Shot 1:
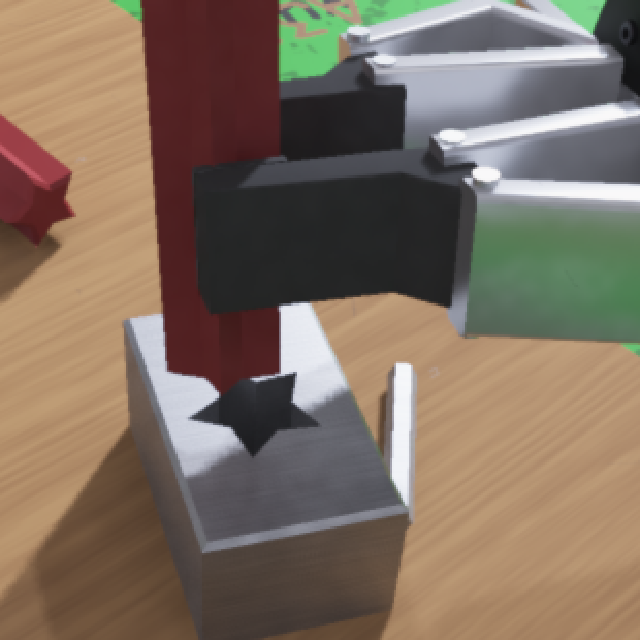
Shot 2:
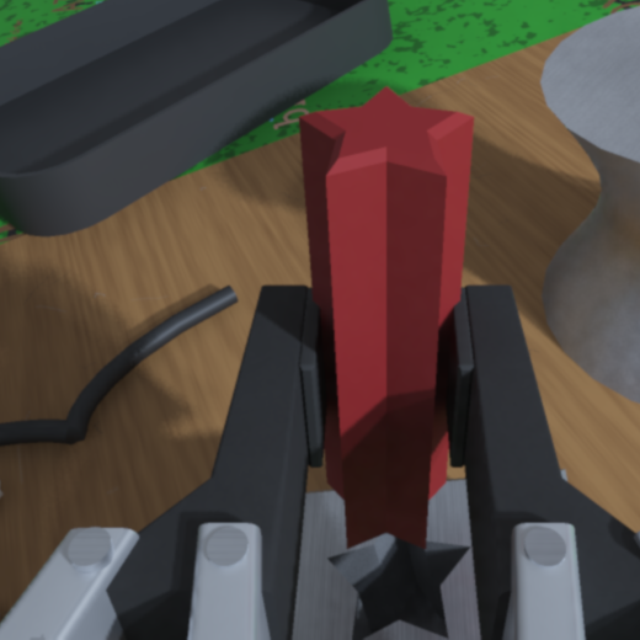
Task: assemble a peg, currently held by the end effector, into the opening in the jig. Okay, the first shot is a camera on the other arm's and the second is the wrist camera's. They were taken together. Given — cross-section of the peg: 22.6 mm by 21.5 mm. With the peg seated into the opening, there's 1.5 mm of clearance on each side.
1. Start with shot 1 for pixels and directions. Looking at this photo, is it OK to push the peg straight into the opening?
Not yet. Tilt the peg's tail end 2 degrees to the right and 8 degrees toward the viewer, pivoting on its lower end. Move the peg 6.5 mm to the right and 2.3 mm away from the viewer. Then push it straight in.
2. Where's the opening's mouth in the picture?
(255, 407)
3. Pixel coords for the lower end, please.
(224, 367)
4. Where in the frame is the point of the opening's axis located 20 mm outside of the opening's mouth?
(258, 334)
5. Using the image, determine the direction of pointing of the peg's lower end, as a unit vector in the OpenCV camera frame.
[-0.04, 0.74, 0.67]
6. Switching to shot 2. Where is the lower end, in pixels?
(386, 503)
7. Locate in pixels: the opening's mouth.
(398, 575)
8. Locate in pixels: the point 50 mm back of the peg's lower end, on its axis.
(386, 313)
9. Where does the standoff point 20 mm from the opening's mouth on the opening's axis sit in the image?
(382, 517)
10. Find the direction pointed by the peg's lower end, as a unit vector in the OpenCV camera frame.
[0.00, 0.80, 0.60]
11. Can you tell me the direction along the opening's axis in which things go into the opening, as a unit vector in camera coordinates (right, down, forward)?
[0.15, 0.79, 0.59]
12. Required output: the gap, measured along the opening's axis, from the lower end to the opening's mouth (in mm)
13.1 mm
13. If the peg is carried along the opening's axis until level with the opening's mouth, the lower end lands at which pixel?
(396, 541)
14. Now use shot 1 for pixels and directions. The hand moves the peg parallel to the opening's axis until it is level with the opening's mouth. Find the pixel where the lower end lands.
(224, 414)
